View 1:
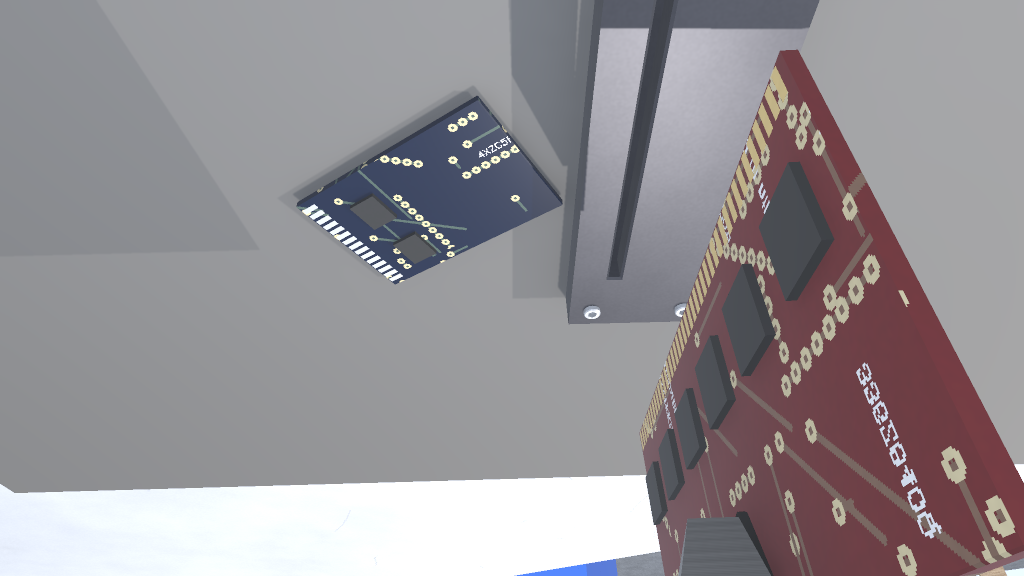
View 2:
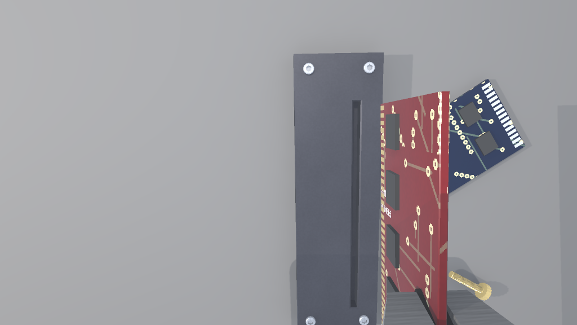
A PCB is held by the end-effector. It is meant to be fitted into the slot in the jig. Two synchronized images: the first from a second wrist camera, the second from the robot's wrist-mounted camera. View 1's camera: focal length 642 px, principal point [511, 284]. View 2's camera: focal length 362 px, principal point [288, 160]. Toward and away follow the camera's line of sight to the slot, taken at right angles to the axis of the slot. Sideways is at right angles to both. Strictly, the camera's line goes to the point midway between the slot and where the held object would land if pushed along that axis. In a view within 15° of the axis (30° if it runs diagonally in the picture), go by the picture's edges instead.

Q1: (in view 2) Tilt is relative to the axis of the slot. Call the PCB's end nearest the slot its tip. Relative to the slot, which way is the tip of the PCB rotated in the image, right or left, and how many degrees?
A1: Right, 2 degrees
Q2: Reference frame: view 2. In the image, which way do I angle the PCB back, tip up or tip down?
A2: Tip up
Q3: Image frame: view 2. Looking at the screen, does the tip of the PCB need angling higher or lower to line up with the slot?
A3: Higher
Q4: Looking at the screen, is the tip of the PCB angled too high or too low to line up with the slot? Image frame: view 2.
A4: Too low
